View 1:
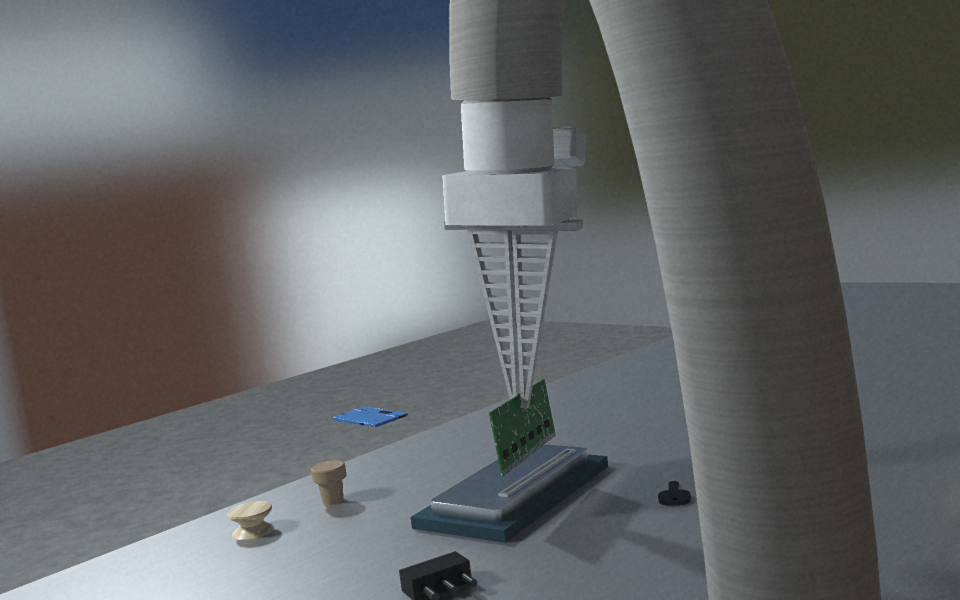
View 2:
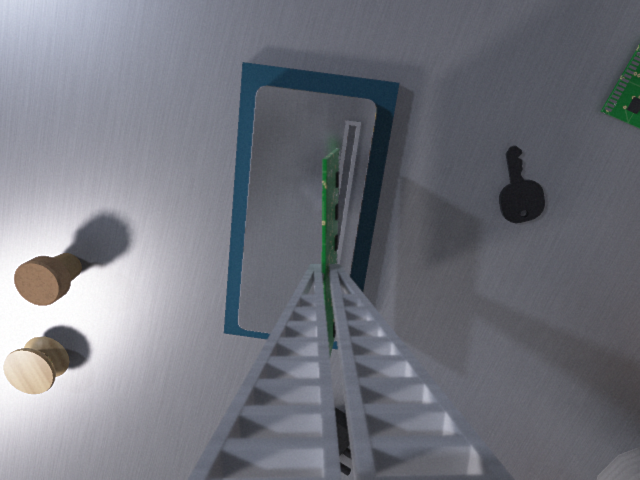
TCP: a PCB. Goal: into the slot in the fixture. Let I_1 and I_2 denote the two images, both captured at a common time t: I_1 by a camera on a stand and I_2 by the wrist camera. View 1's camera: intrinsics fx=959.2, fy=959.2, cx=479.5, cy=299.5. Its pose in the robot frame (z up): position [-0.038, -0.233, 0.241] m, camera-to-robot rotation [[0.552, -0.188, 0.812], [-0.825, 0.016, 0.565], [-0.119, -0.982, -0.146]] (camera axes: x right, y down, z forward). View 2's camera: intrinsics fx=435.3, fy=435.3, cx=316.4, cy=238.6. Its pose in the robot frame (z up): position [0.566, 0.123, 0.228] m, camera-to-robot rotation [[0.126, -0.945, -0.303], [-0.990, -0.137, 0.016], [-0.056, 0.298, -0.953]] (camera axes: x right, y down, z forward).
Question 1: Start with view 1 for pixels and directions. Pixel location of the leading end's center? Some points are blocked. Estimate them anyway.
[530, 455]
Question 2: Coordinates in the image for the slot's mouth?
[538, 470]
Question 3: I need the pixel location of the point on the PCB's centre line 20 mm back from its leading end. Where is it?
[524, 427]
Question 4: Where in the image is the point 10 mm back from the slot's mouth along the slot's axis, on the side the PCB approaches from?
[537, 456]
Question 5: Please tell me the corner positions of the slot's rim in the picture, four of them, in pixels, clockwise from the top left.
[502, 492], [567, 449], [571, 450], [506, 492]
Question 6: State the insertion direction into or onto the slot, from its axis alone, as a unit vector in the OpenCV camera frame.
[0.12, 0.98, 0.15]
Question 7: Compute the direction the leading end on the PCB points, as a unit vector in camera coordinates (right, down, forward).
[0.20, 0.98, 0.09]
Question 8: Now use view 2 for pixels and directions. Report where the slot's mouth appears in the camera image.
[339, 220]
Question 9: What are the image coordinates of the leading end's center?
[336, 245]
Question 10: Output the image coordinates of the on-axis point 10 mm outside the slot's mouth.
[338, 225]
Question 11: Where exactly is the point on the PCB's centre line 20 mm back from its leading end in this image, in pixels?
[331, 259]
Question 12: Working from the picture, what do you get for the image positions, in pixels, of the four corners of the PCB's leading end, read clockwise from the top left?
[336, 153], [339, 153], [336, 327], [333, 327]
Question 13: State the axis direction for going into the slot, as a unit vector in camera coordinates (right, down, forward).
[0.06, -0.30, 0.95]
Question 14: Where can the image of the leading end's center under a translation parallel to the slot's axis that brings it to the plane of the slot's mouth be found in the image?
[336, 236]
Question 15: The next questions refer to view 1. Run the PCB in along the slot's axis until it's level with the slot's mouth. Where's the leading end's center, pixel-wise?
[532, 474]
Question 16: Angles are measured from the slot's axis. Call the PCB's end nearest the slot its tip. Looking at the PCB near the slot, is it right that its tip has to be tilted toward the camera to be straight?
No
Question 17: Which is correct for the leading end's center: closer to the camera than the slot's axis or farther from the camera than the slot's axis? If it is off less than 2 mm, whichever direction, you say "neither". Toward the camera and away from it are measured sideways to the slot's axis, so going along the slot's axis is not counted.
closer
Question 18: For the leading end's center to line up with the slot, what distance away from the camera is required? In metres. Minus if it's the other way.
0.007
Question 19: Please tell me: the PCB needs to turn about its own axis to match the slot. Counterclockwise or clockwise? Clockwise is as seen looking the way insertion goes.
clockwise
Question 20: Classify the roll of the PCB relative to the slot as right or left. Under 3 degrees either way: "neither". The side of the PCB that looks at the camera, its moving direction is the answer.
right
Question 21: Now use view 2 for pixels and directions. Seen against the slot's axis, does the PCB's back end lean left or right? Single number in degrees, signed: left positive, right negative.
5
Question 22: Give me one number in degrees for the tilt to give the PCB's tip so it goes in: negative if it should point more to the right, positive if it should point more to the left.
+5°
